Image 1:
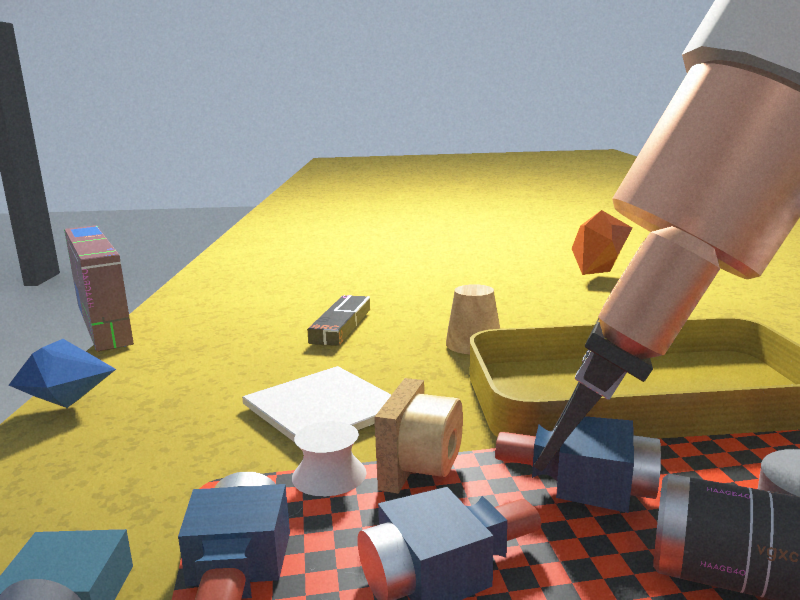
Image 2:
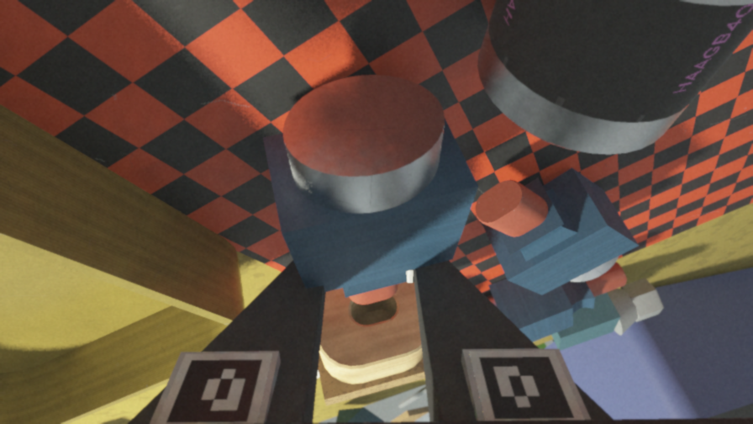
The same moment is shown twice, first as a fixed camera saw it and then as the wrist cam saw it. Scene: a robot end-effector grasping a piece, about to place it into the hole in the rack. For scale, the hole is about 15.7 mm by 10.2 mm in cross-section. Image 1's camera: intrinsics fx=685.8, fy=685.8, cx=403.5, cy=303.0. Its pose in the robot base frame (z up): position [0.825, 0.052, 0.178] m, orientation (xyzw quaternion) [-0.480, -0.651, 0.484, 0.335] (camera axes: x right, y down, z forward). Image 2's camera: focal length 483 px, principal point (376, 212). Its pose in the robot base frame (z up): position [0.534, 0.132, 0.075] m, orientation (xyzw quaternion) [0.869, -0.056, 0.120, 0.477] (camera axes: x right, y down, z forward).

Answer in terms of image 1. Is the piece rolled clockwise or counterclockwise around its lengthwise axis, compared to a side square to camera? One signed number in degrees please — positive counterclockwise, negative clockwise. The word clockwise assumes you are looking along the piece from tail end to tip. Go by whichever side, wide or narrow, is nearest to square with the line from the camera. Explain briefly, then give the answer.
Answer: Across its tip, its midline runs from (497, 454) to (498, 436)
Square to the camera, that would run from (496, 455) to (498, 434)
So it's rolled about 30° counterclockwise
Final answer: 30

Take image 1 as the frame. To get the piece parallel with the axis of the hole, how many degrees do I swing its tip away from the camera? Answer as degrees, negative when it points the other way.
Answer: 2

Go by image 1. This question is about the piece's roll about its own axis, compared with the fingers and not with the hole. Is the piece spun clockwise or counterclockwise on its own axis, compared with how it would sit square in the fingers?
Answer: counterclockwise

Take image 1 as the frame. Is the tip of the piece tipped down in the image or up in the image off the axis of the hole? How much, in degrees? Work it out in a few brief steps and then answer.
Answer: Tip at (497, 445)
50 mm back along its center line: (612, 462)
If it were straight, that would be at (612, 460)
The difference has a component of 1.1 px down in the image
At about 2.35 px/mm, that's 1.1 / 2.35 = 0.5 mm
Its tail end leans asin(0.5 / 50) = 1° that way, so its tip points up in the image
Final answer: 1° up
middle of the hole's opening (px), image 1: (452, 443)
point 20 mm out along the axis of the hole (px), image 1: (495, 449)
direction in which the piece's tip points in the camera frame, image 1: [-0.96, -0.09, 0.28]
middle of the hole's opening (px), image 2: (373, 307)
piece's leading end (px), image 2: (372, 287)
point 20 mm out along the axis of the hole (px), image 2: (374, 282)
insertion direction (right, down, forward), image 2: [-0.02, 0.54, 0.84]
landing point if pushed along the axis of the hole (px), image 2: (372, 313)
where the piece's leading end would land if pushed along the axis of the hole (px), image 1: (453, 439)
